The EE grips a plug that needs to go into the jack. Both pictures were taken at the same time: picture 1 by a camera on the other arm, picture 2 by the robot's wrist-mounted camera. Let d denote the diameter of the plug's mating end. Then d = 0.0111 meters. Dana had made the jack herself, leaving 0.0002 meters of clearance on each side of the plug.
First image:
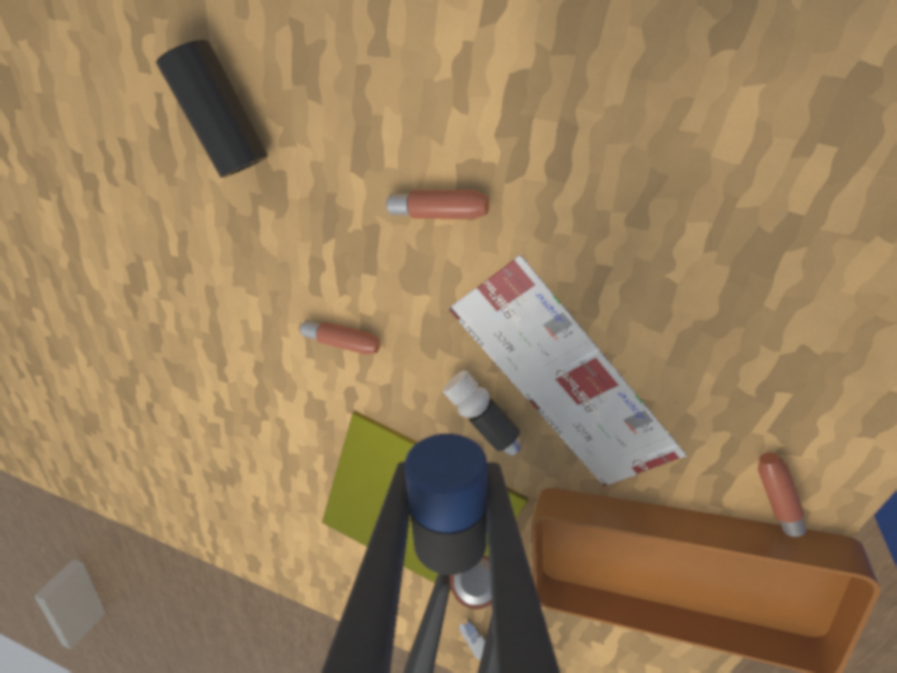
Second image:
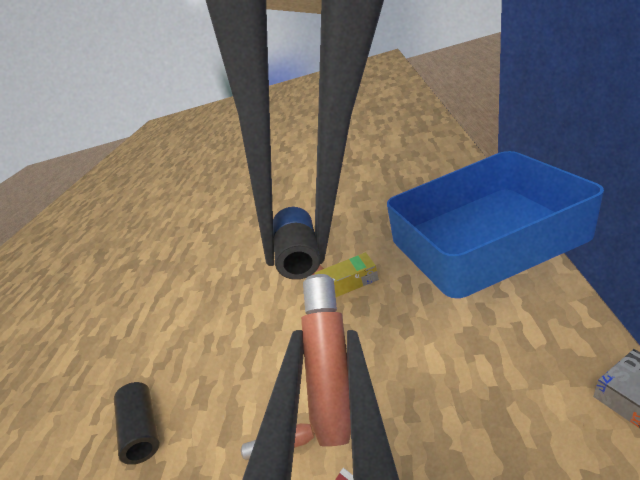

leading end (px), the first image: (475, 580)
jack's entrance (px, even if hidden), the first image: (450, 542)
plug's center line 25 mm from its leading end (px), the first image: (475, 581)
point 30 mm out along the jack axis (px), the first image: (453, 610)
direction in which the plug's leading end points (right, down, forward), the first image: [-0.07, -0.41, -0.91]
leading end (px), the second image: (317, 277)
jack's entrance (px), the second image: (298, 263)
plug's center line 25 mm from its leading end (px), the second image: (324, 348)
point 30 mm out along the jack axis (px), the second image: (306, 322)
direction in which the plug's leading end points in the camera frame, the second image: [-0.09, -0.93, 0.35]
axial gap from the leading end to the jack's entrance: 11.5 mm
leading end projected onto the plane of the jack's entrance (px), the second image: (313, 257)
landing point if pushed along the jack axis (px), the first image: (475, 551)
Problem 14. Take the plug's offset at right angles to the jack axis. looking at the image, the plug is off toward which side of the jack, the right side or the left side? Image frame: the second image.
the right side
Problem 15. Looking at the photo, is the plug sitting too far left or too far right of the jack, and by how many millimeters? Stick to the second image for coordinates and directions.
Too far right, 6.3 mm
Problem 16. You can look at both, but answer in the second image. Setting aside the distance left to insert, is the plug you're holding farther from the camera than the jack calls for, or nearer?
Nearer
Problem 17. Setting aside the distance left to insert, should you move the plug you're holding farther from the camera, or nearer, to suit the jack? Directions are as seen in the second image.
Farther
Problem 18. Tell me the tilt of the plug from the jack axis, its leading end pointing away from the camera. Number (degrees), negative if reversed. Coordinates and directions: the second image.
-31
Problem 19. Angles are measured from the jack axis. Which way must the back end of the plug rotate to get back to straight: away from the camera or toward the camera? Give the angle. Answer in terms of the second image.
Toward the camera, 31°
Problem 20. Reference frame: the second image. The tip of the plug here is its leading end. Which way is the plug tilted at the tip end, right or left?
Right
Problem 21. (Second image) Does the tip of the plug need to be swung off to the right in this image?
No.
